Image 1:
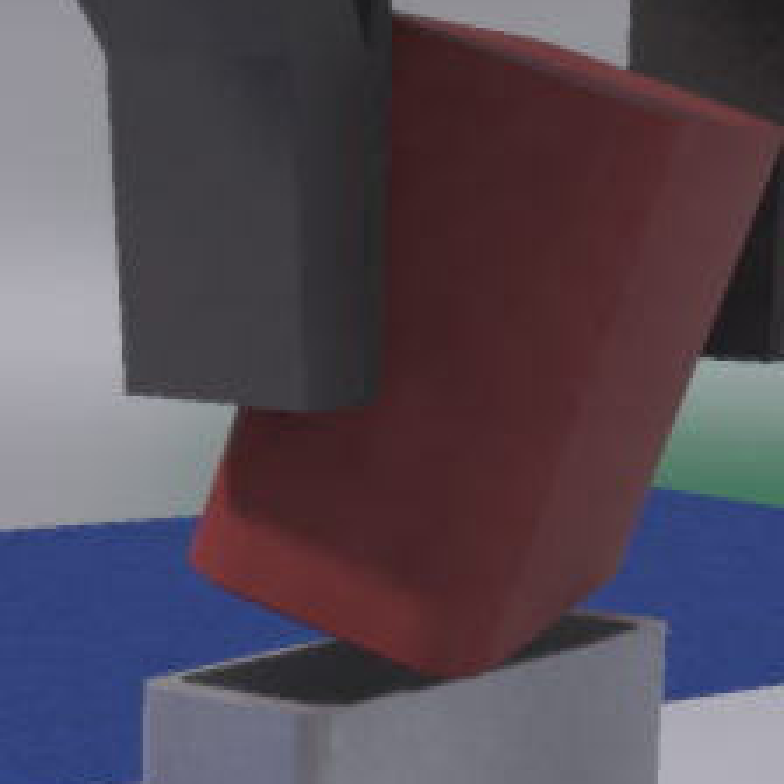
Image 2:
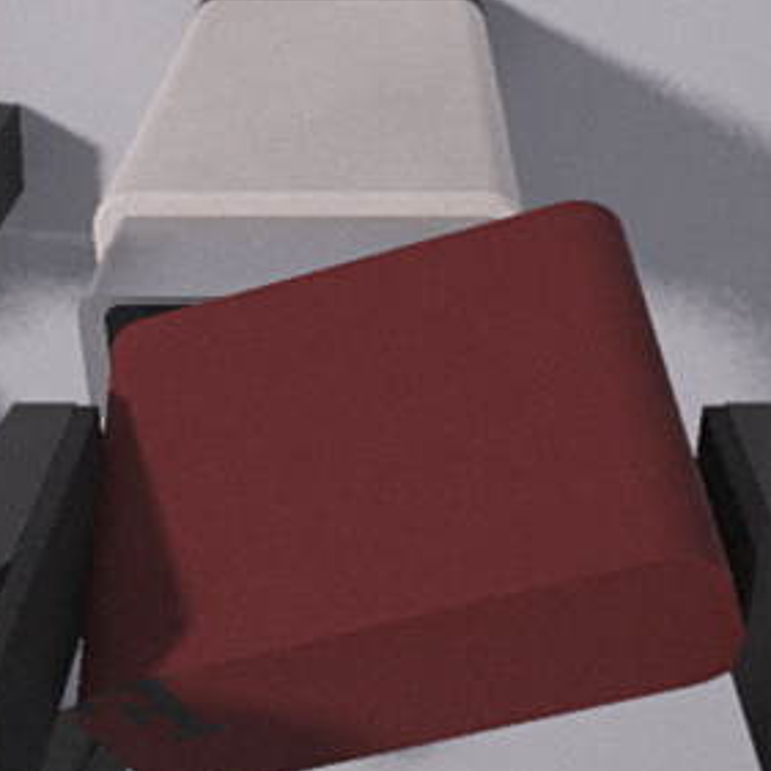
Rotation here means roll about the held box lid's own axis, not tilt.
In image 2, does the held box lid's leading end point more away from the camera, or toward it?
Away
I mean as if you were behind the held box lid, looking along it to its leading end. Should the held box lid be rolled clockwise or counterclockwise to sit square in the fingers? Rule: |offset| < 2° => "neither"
Clockwise
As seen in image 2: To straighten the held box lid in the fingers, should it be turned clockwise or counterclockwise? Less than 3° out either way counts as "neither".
Clockwise
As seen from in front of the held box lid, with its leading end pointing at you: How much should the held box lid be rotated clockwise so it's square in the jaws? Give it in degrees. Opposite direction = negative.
-17
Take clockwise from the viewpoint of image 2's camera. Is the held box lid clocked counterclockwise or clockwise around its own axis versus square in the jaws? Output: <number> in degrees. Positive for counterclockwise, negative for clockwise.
17
